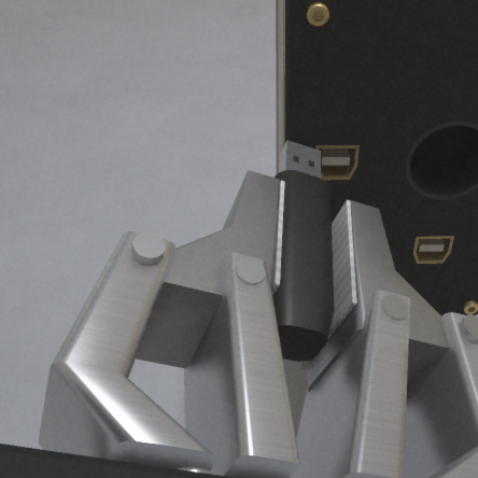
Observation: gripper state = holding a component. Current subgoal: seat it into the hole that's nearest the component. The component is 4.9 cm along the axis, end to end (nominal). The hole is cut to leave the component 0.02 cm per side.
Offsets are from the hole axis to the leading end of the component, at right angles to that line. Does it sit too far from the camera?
No.
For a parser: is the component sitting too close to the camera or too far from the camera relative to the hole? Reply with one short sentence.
It is too close to the camera.
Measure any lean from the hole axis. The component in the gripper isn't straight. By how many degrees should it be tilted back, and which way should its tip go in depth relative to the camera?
8.2°, tip away from the camera
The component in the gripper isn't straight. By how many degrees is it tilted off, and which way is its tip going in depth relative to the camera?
8.2°, tip toward the camera
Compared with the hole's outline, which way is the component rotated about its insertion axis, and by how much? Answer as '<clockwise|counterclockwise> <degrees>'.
clockwise 19.9
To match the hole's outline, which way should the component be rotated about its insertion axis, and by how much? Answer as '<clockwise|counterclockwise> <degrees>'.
counterclockwise 19.9
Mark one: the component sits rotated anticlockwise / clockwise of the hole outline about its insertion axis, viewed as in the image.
clockwise
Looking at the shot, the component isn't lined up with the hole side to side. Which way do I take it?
Right
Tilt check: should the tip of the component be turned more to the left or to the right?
left
